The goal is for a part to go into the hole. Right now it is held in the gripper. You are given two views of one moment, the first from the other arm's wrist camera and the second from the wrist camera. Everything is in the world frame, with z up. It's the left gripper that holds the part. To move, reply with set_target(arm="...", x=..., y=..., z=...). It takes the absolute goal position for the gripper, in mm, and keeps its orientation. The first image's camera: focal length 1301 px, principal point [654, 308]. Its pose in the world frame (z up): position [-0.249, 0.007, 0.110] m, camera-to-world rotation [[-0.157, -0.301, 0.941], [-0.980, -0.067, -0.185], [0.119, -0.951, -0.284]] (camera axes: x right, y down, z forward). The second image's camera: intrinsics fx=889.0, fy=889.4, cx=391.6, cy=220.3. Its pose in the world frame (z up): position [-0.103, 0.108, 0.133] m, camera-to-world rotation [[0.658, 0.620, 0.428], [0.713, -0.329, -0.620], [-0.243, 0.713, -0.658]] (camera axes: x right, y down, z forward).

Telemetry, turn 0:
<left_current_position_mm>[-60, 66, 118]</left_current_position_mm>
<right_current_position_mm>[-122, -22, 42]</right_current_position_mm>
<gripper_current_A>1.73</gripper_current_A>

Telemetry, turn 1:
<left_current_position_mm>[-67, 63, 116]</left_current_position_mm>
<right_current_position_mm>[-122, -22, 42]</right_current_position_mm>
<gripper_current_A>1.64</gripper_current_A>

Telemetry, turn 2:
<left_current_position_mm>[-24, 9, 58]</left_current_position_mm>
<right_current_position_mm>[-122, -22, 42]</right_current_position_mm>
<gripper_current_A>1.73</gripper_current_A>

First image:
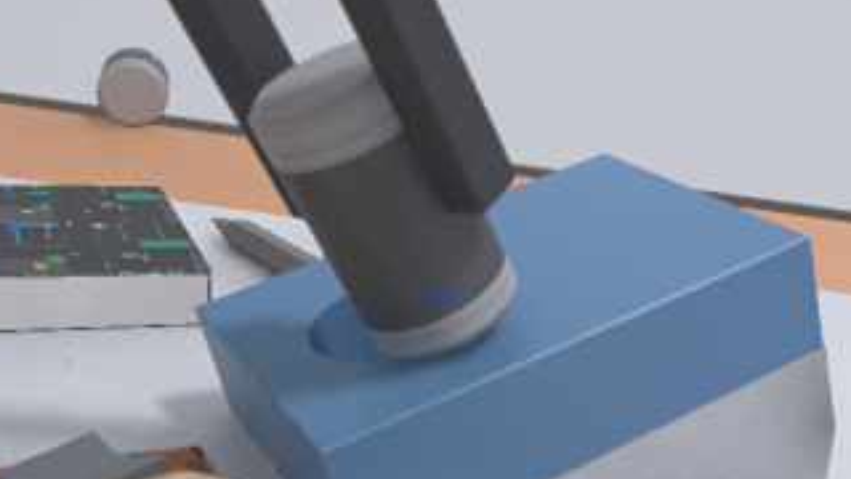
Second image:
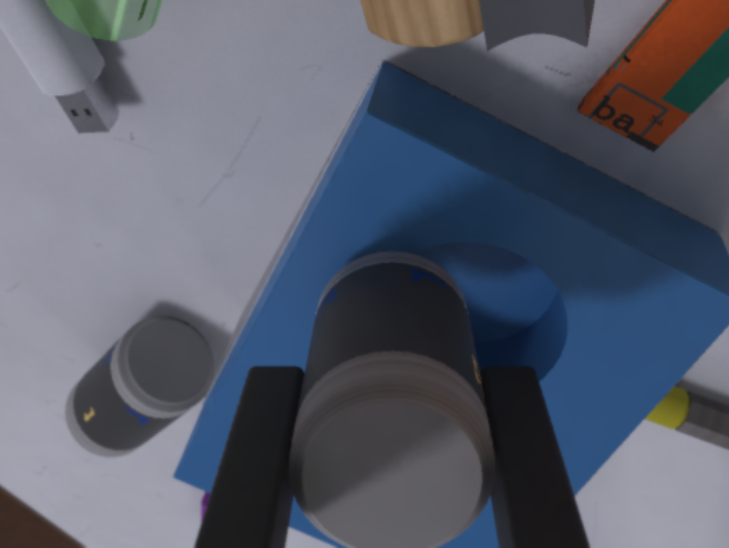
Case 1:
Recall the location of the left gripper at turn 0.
[-60, 66, 118]
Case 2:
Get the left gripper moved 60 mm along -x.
set_target(arm="left", x=-84, y=9, z=58)
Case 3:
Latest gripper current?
1.73 A
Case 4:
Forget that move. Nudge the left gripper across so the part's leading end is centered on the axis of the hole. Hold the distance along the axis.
set_target(arm="left", x=-13, y=18, z=57)
